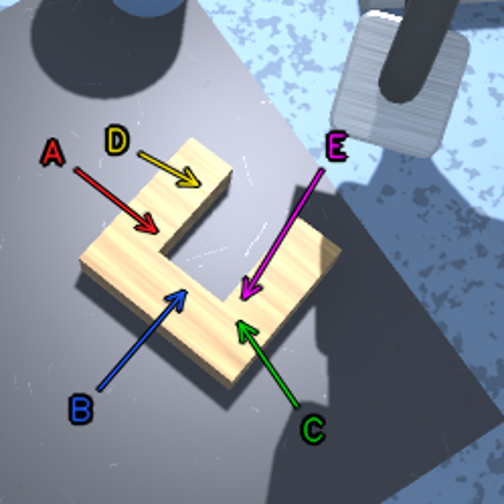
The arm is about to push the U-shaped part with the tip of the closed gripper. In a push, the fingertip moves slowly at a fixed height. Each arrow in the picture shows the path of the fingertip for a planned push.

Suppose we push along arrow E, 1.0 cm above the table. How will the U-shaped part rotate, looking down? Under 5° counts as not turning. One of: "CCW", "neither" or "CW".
CW
